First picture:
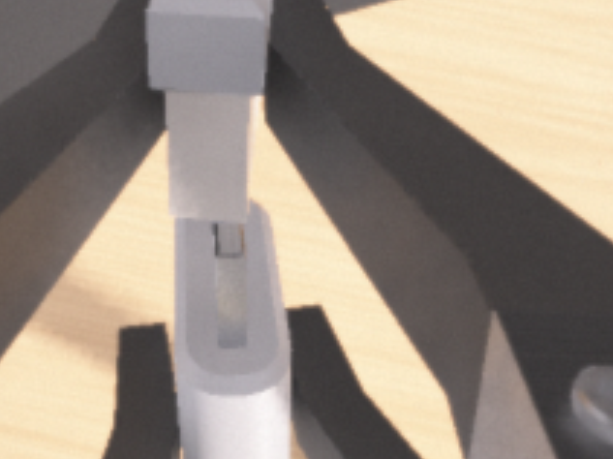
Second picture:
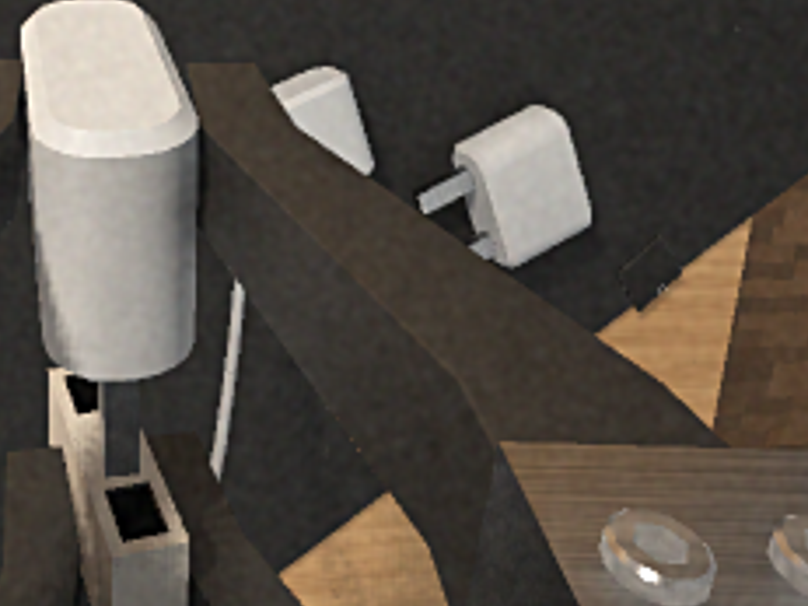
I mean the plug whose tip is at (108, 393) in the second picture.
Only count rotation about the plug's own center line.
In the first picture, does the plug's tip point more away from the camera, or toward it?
toward
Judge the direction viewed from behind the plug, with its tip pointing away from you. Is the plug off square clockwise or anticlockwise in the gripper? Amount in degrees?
7 degrees anticlockwise
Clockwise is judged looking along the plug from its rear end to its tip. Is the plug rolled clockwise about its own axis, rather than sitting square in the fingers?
no
